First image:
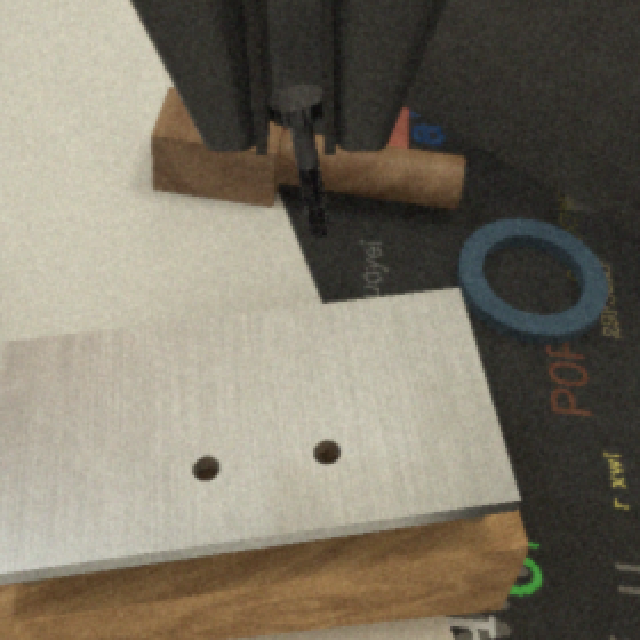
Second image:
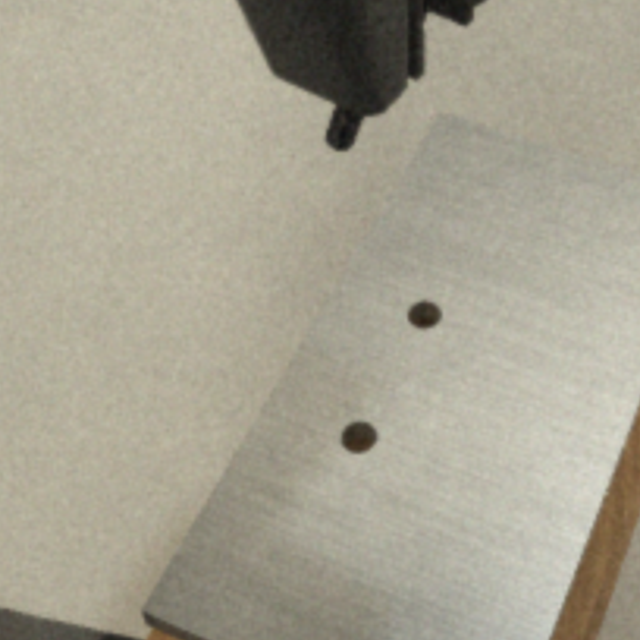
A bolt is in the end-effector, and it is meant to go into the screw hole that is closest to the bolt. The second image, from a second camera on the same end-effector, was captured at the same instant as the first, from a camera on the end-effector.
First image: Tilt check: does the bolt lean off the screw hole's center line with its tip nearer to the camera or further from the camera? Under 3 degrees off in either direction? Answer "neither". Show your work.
If it were straight, the bolt would be seen about 42° from end-on
It's seen about 57° from end-on
Its back end leans 57 - 42 = 15° further from the camera, so its tip points nearer to the camera
Final answer: Nearer
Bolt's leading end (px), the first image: [320, 232]
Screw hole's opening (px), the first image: [327, 452]
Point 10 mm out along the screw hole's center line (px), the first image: [326, 419]
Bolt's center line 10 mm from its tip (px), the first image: [308, 166]
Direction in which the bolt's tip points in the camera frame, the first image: [0.14, 0.86, 0.49]
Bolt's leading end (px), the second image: [339, 140]
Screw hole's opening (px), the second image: [358, 436]
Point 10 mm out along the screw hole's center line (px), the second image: [354, 391]
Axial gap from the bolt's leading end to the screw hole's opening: 54.0 mm
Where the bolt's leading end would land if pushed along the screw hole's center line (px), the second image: [363, 438]
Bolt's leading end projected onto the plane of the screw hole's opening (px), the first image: [326, 448]

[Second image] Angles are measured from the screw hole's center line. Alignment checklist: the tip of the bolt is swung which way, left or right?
left

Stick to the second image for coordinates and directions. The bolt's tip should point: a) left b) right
b
